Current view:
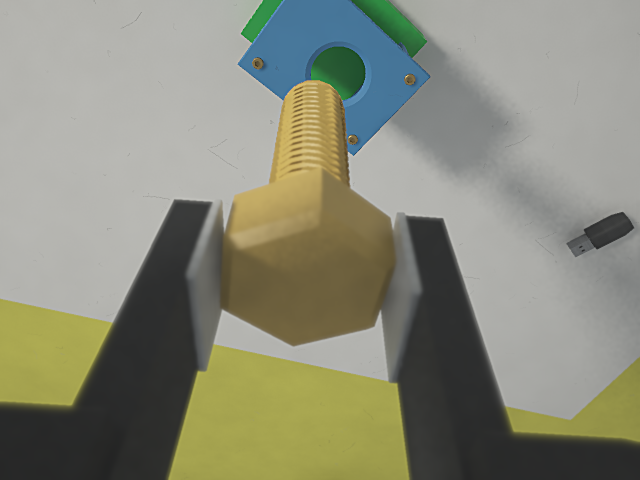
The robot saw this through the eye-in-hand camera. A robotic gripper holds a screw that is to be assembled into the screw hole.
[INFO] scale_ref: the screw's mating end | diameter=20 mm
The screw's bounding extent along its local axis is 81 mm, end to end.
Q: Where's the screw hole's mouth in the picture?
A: [338, 76]

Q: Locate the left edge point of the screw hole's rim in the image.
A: [310, 75]

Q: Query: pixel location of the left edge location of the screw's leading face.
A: [284, 109]

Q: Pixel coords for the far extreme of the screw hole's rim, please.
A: [337, 103]

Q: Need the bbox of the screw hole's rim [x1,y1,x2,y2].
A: [310, 47, 365, 103]

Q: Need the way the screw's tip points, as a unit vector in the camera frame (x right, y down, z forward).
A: [0.01, -0.63, 0.78]

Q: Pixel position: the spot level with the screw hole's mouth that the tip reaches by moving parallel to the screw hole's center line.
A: [316, 76]

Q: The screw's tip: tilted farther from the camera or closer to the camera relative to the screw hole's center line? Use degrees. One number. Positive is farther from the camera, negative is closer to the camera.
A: -2

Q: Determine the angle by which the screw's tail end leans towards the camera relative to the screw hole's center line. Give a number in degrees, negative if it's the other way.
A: -2

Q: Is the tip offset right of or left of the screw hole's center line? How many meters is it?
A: Left, 0.0082 m

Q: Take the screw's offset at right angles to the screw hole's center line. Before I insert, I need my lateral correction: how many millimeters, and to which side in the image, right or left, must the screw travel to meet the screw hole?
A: 8.2 mm, right
